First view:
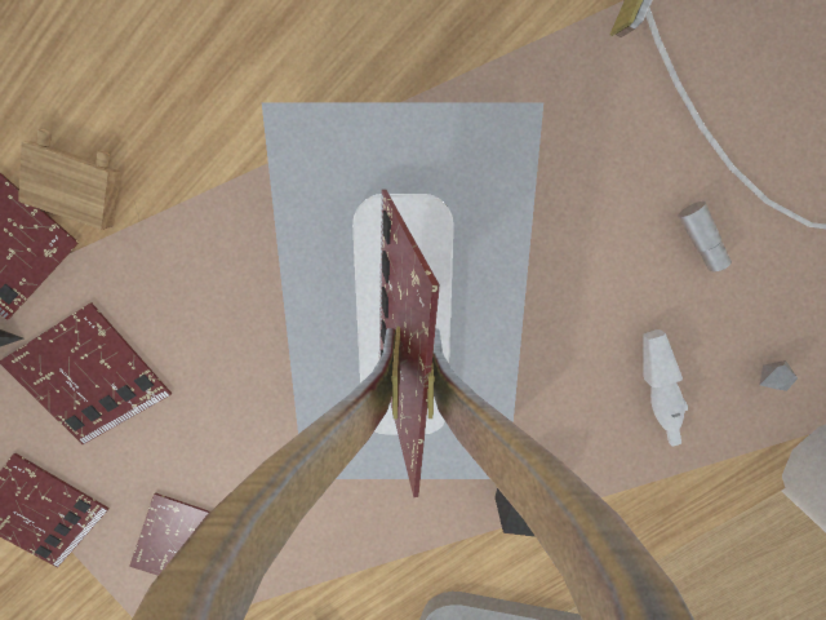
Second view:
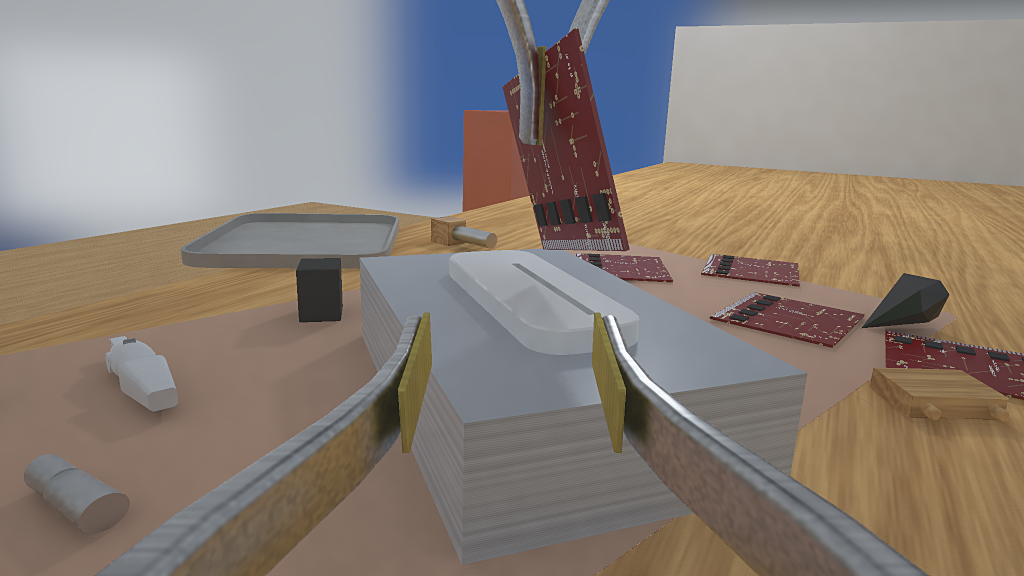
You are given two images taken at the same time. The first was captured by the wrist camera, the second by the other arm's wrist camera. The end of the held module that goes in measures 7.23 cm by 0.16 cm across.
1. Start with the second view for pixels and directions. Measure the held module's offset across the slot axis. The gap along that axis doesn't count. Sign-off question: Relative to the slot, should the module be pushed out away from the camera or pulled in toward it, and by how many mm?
Out away from the camera, 15.1 mm
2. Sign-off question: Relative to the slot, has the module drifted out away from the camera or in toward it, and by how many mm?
In toward the camera, 15.1 mm
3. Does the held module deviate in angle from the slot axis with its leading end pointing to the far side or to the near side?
Near side
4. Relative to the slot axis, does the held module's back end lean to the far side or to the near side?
Far side
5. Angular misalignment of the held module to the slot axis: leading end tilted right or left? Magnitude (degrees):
17° right
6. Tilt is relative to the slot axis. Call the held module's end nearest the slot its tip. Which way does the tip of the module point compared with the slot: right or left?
Right
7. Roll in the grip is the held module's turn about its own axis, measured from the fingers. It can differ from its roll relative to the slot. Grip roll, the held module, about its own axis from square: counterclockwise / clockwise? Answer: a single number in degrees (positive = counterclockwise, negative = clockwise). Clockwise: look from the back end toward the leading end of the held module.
-3
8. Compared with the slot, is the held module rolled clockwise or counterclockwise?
Clockwise
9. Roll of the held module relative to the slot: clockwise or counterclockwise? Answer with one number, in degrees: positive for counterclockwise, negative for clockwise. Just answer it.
-2
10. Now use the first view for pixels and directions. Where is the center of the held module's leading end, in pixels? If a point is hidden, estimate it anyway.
(382, 283)
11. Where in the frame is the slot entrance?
(393, 311)
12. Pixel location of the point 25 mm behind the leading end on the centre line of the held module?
(394, 319)
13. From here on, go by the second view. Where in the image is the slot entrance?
(548, 285)
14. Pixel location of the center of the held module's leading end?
(580, 249)
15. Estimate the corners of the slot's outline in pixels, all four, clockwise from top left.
(511, 263), (518, 263), (597, 314), (588, 315)
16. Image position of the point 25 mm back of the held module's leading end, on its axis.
(563, 181)
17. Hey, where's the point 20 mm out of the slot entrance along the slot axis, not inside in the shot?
(551, 235)
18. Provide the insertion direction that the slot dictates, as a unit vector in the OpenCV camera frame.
[-0.03, 0.96, 0.27]
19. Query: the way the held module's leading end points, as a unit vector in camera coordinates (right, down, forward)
[0.25, 0.96, 0.14]
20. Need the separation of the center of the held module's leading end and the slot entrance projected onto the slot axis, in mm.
18.2
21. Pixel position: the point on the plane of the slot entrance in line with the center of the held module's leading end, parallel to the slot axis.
(577, 298)
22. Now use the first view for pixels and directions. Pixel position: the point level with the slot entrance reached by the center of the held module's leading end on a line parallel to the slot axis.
(385, 270)
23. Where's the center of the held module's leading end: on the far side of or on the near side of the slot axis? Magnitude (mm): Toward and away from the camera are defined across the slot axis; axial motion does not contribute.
17.5 mm to the near side
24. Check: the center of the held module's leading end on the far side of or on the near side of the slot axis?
Near side
